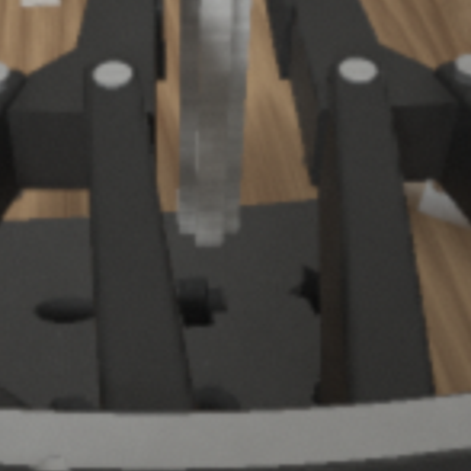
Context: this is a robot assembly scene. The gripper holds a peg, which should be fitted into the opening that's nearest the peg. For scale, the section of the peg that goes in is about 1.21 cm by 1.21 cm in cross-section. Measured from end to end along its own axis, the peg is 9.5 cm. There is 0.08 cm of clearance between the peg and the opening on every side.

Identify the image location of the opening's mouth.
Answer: [195, 301]
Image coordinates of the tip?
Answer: [207, 226]
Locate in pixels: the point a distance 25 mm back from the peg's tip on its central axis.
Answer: [210, 136]
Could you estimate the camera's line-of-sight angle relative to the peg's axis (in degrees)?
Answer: 44.0
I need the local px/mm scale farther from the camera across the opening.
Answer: 3.6
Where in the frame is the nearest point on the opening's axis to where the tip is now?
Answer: [200, 236]
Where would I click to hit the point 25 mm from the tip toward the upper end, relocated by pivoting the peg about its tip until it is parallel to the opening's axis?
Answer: [213, 146]
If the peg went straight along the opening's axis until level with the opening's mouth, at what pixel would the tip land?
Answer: [202, 291]
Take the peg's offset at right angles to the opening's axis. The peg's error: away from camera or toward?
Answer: Away from the camera.
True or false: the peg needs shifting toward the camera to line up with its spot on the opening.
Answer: True
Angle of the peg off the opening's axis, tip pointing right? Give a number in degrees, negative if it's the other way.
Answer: 1.5
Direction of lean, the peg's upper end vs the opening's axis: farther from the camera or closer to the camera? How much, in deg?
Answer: 6.2 deg farther
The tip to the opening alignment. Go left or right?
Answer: left
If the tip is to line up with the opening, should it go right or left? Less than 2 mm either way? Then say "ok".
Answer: ok
